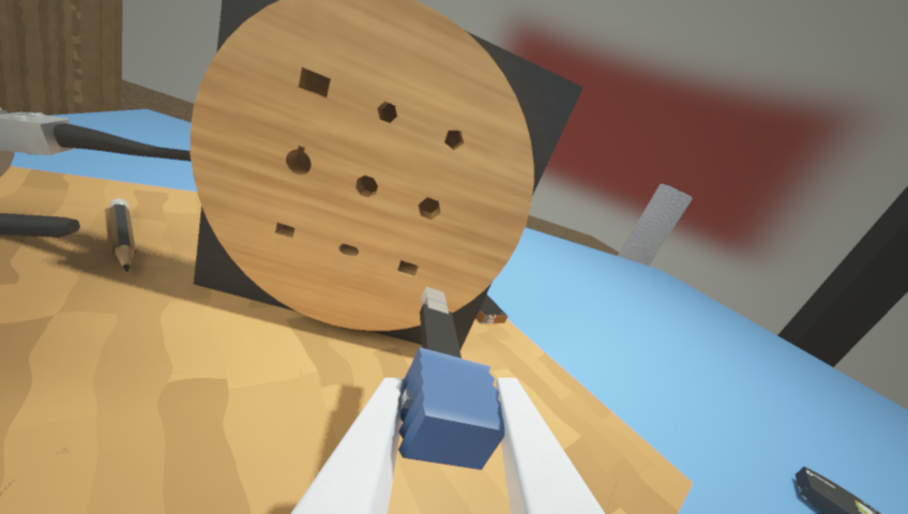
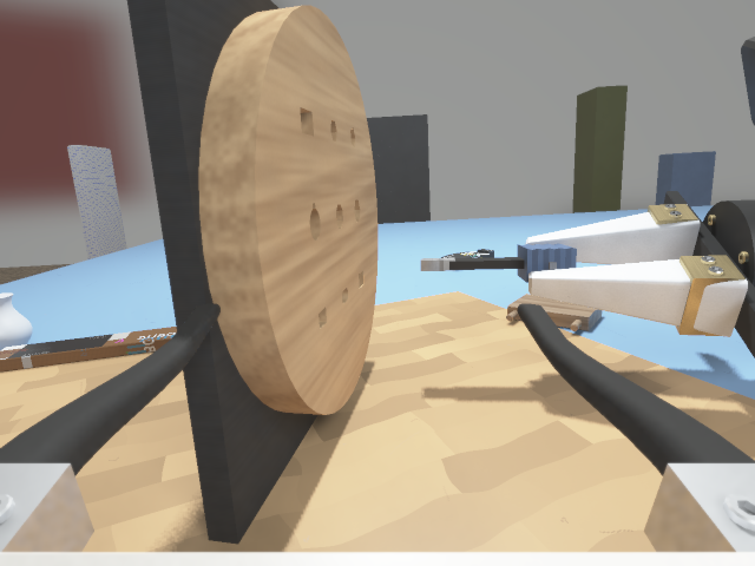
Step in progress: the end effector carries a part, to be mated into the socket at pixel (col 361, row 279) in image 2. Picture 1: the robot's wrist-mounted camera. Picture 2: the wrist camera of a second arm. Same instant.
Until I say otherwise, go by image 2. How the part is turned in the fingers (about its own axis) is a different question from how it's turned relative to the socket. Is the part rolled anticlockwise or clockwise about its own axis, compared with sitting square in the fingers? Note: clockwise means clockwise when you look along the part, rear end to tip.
clockwise

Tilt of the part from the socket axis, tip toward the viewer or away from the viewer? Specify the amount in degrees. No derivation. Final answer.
toward, 5°

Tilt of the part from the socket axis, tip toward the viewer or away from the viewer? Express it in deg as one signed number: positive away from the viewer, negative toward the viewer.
-5

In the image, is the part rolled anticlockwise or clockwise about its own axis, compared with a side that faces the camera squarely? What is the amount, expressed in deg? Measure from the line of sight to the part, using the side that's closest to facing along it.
Hard to tell from this view: probably between 1° anticlockwise and 34° anticlockwise. A closer look or another angle would help.

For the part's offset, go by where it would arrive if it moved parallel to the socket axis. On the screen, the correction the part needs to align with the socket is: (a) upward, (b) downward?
(b) downward

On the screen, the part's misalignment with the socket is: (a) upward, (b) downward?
(a) upward

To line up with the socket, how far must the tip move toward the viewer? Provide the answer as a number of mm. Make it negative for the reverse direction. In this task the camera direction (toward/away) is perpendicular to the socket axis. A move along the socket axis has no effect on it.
+10.8

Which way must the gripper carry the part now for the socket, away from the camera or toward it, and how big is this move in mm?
Toward the camera, 10.8 mm.
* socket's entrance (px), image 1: (408, 268)
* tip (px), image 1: (432, 294)
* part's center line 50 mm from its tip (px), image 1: (445, 376)
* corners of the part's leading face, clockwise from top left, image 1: (426, 286), (443, 292), (438, 301), (421, 296)
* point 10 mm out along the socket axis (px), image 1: (406, 276)
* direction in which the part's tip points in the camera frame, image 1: [-0.14, -0.41, 0.90]
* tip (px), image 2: (420, 264)
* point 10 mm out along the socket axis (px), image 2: (380, 279)
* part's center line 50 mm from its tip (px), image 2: (521, 262)
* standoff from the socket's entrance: 28.9 mm
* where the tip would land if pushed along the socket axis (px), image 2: (366, 265)
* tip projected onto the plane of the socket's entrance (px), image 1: (432, 267)

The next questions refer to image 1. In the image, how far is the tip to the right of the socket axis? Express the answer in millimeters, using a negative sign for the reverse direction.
+12.8
